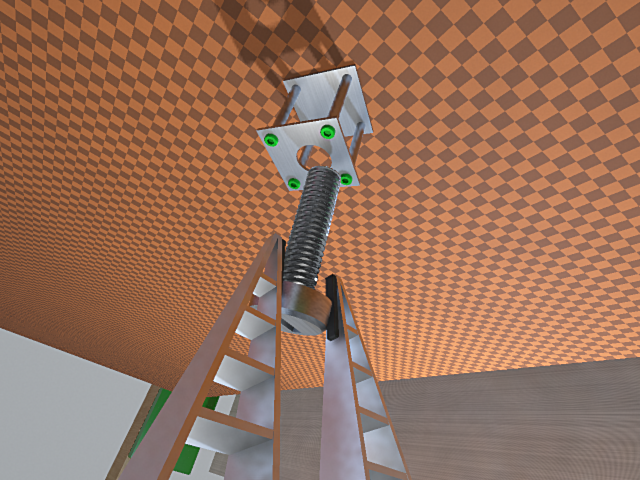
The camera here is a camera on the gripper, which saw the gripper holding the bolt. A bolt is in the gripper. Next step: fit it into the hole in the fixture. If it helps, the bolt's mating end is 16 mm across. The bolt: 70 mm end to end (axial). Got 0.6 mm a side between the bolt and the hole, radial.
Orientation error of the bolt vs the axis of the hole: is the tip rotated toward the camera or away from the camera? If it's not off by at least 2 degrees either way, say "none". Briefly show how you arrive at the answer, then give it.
If it were straight, the bolt would be seen about 46° from end-on
It's seen about 53° from end-on
Its tail end leans 53 - 46 = 7° away from the camera, so its tip points toward the camera
So: toward

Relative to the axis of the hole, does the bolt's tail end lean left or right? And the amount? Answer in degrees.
3 degrees right

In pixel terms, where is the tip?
[324, 176]

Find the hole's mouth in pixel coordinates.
[313, 159]

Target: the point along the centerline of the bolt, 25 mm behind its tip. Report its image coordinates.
[312, 222]

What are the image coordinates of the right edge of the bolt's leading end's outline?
[339, 180]

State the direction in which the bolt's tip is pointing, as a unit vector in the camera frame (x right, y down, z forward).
[0.21, -0.87, 0.45]

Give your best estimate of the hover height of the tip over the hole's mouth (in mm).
8.4

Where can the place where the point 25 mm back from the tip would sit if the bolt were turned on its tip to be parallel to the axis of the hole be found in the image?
[310, 217]
